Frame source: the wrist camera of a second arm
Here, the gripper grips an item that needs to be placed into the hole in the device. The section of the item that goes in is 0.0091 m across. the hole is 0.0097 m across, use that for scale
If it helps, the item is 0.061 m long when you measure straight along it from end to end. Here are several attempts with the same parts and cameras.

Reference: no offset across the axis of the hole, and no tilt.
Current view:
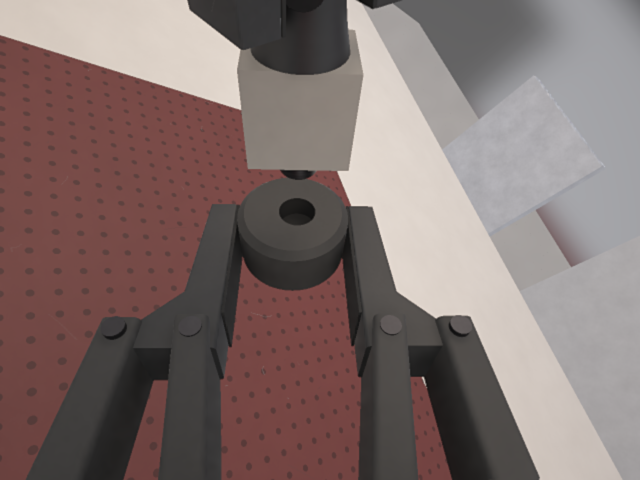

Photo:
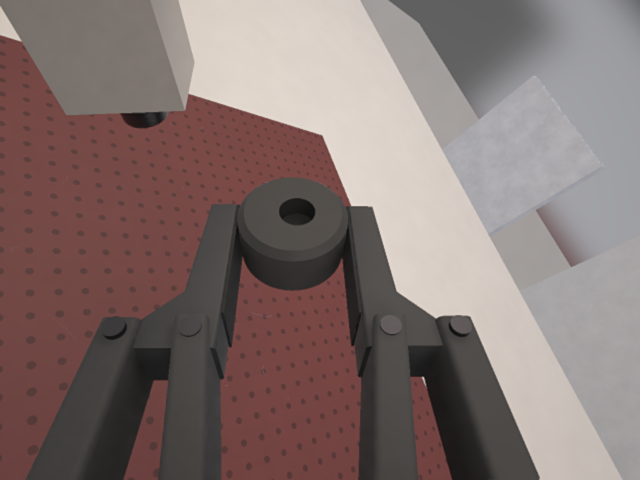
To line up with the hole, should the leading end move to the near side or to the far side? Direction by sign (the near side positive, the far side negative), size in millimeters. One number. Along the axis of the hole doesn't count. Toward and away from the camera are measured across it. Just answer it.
7.5
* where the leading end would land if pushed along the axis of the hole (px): (176, 206)
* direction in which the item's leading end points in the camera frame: [-0.01, 0.58, 0.81]
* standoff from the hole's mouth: 27.7 mm

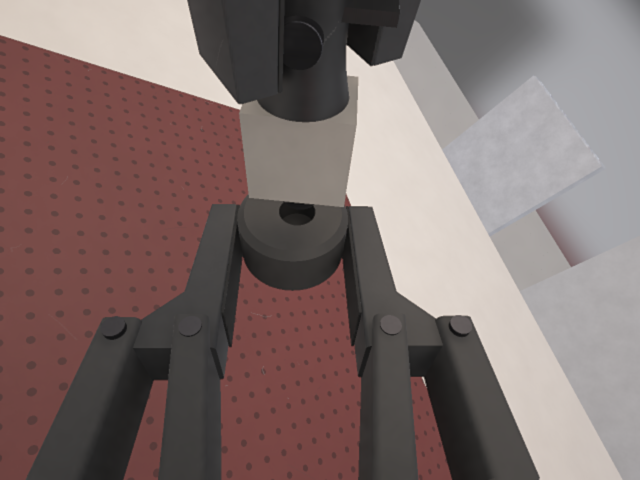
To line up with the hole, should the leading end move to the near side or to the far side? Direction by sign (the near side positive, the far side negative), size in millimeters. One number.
-2.2
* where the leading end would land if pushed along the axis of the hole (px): (299, 217)
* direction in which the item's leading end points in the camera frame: [-0.06, 0.61, 0.79]
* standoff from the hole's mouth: 7.9 mm

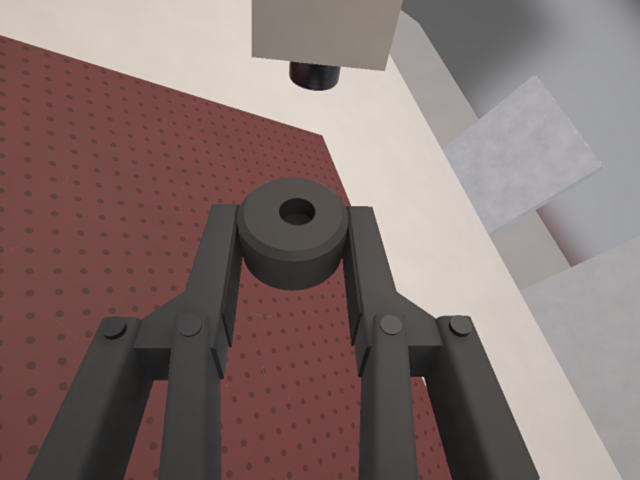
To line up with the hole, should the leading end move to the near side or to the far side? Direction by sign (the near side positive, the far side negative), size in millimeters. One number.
-2.9
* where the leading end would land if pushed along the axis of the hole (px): (306, 220)
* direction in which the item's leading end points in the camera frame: [-0.12, 0.66, 0.74]
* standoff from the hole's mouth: 39.4 mm

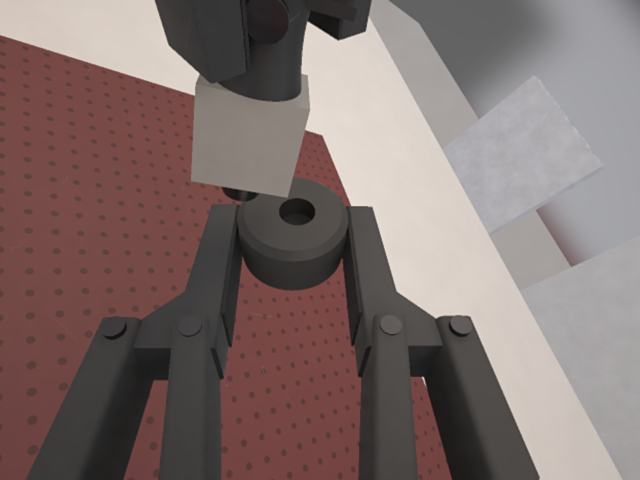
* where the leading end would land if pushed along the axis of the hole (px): (243, 212)
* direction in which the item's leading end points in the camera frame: [-0.25, 0.70, 0.67]
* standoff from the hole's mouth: 8.3 mm

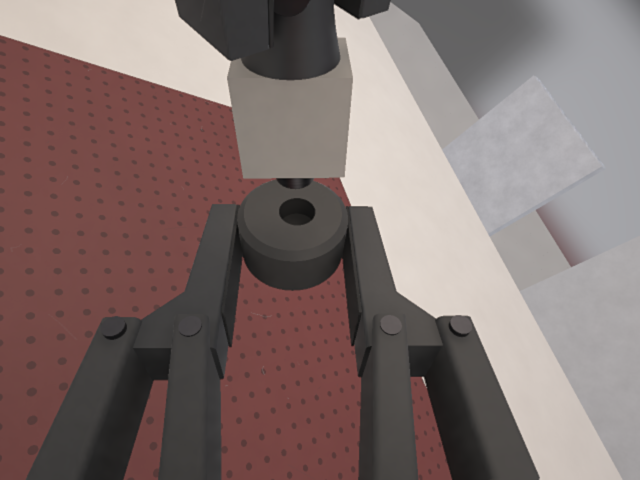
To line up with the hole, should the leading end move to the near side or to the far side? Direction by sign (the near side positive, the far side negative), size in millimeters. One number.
-2.0
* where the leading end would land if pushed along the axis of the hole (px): (294, 217)
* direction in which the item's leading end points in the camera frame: [-0.02, 0.66, 0.76]
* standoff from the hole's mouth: 14.3 mm

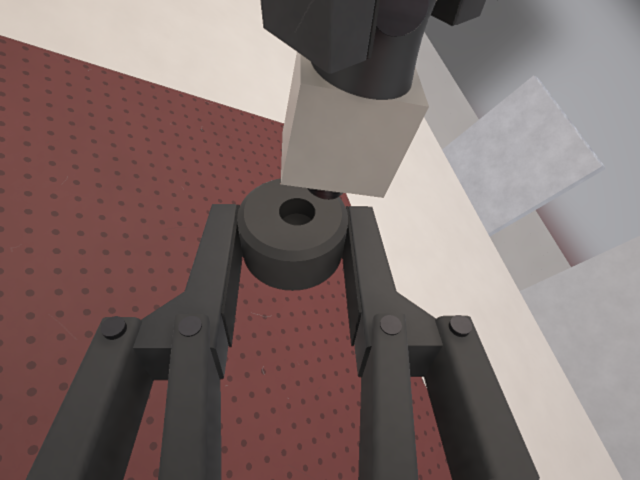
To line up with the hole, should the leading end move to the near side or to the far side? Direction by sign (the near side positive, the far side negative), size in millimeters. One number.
-6.4
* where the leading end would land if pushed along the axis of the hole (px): (320, 231)
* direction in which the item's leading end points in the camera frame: [-0.22, 0.60, 0.77]
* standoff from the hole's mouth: 16.4 mm

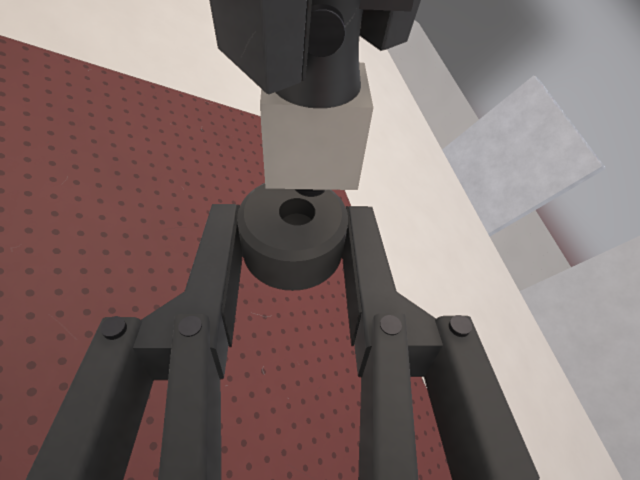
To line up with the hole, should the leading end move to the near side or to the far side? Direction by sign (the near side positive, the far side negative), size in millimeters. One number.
2.0
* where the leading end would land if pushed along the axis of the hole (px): (309, 206)
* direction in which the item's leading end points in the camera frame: [-0.06, 0.61, 0.79]
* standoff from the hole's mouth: 8.0 mm
